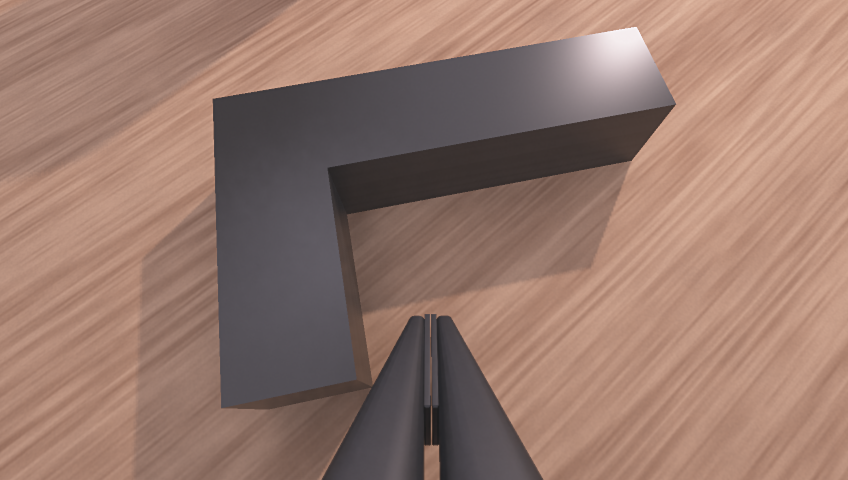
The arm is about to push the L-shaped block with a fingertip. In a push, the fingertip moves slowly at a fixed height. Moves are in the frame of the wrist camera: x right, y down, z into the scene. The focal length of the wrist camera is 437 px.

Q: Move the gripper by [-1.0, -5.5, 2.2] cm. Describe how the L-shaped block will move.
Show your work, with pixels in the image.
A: The push goes from [430, 332] to [393, 128].
In the image, it goes mostly up.
The center of mass is at [401, 175].
The push's line passes through the center of mass.
Pushing up, through the center of mass, slides it with almost no turn.
Answer: It slides along with almost no turn.

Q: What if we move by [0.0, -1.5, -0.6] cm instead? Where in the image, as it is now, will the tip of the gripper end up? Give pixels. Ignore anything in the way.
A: [431, 271]
